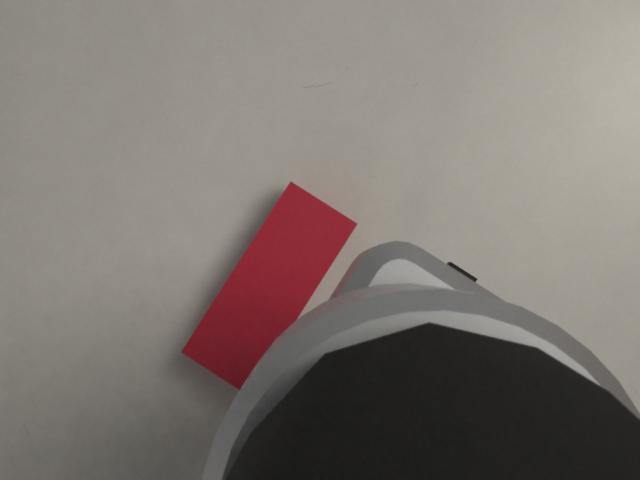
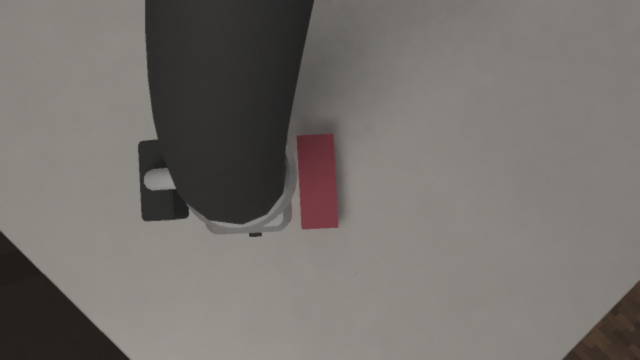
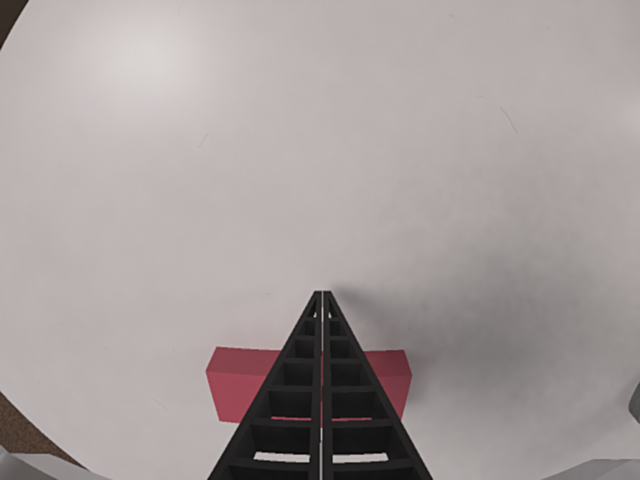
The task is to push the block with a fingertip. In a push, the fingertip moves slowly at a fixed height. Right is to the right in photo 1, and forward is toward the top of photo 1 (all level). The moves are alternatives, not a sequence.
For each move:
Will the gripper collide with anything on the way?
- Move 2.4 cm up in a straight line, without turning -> No
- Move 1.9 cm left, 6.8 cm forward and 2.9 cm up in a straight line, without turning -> No
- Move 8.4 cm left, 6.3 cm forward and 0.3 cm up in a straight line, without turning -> Yes
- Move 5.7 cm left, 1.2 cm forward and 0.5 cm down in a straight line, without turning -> Yes
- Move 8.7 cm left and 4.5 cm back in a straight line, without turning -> No
